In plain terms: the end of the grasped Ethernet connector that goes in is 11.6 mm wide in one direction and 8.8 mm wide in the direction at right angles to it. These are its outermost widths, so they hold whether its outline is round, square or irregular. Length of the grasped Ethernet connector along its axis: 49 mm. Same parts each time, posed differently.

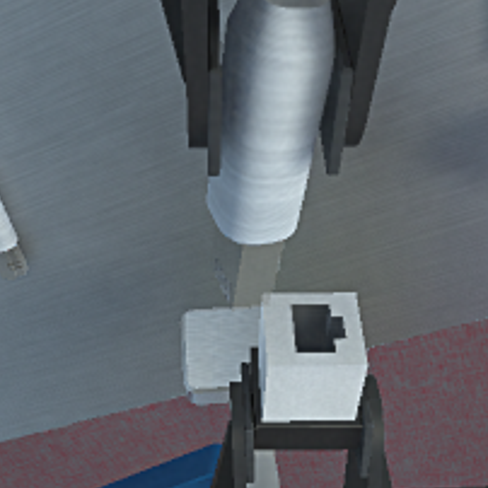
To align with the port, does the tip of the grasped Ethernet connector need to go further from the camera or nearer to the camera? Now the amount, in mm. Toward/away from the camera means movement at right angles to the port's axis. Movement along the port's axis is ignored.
3 mm further

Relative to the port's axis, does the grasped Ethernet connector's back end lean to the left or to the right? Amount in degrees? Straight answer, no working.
6° right
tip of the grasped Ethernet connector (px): (238, 285)
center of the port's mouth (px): (313, 328)
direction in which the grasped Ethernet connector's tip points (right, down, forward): [-0.10, 0.57, 0.82]

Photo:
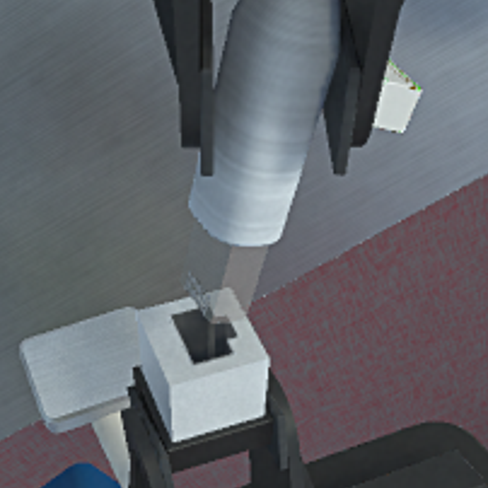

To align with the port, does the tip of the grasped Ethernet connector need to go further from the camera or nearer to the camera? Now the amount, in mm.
0 mm

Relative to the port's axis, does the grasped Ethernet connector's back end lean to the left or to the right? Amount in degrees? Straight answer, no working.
13° right
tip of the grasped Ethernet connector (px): (211, 302)
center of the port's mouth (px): (201, 334)
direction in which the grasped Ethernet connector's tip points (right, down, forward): [-0.22, 0.69, 0.68]

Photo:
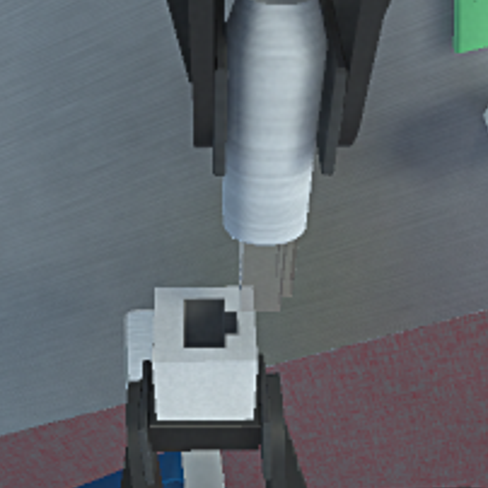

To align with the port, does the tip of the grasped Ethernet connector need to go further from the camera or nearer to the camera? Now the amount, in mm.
2 mm nearer

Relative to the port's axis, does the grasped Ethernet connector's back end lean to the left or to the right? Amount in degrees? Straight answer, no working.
0°
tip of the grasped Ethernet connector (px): (258, 288)
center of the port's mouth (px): (204, 322)
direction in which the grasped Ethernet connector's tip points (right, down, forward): [0.00, 0.59, 0.81]

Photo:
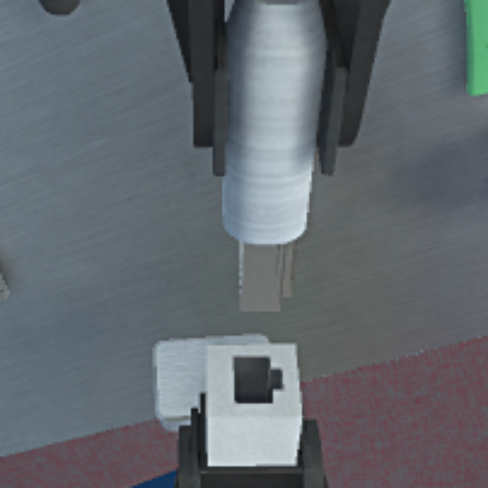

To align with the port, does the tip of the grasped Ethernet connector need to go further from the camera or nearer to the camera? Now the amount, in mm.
0 mm

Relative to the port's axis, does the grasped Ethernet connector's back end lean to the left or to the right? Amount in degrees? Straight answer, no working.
0°
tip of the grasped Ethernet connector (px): (258, 288)
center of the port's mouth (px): (252, 379)
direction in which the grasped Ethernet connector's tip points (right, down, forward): [0.00, 0.59, 0.81]

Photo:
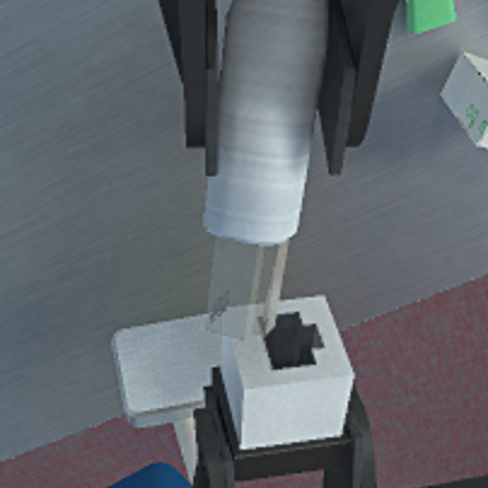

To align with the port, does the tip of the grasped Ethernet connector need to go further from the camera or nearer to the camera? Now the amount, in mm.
2 mm further

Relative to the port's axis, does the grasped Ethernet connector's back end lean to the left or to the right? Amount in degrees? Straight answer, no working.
4° right
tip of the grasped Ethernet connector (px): (237, 324)
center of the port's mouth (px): (286, 340)
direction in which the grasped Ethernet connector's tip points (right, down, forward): [-0.11, 0.86, 0.50]

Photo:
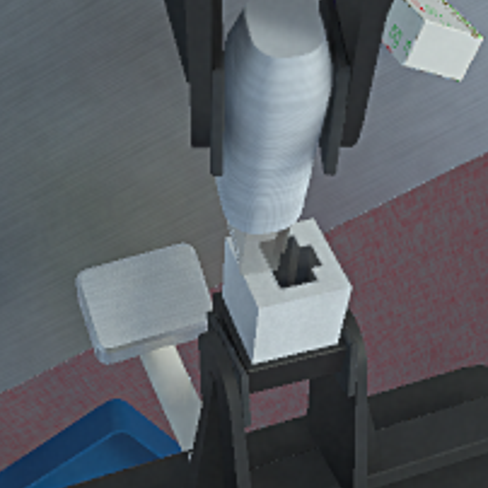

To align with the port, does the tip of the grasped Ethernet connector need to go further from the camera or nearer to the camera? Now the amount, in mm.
3 mm further

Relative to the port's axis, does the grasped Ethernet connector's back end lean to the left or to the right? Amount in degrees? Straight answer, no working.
2° right
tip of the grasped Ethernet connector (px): (251, 245)
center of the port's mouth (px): (287, 261)
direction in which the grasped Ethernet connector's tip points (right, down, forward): [-0.03, 0.29, 0.96]

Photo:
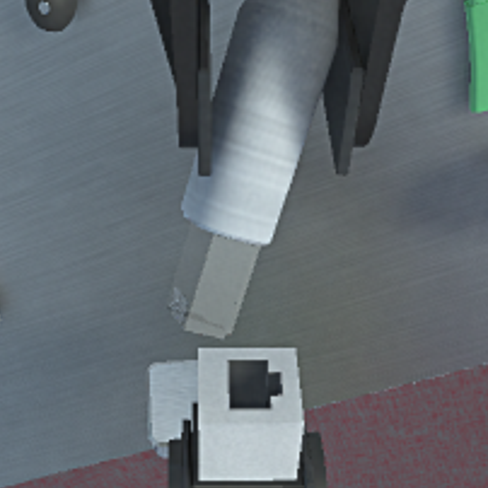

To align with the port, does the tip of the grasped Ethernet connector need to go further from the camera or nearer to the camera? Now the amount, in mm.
5 mm further

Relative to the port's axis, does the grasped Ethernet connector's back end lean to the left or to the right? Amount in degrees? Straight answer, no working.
17° right
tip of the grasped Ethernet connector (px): (194, 322)
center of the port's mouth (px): (249, 384)
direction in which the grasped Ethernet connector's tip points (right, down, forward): [-0.30, 0.87, 0.39]

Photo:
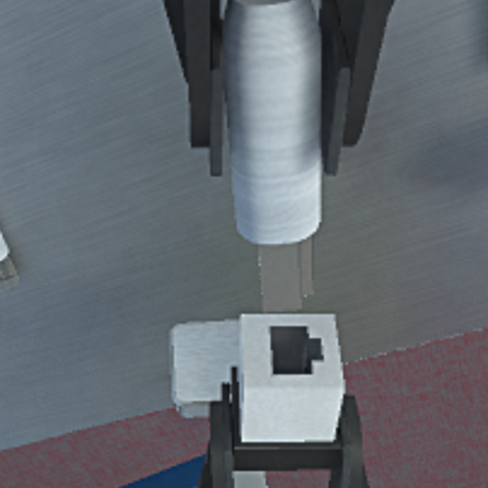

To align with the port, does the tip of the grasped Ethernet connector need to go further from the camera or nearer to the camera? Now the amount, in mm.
0 mm

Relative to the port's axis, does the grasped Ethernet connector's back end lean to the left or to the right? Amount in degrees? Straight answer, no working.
6° left
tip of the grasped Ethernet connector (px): (280, 288)
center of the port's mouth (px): (290, 349)
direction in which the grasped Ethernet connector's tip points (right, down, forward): [0.10, 0.59, 0.80]
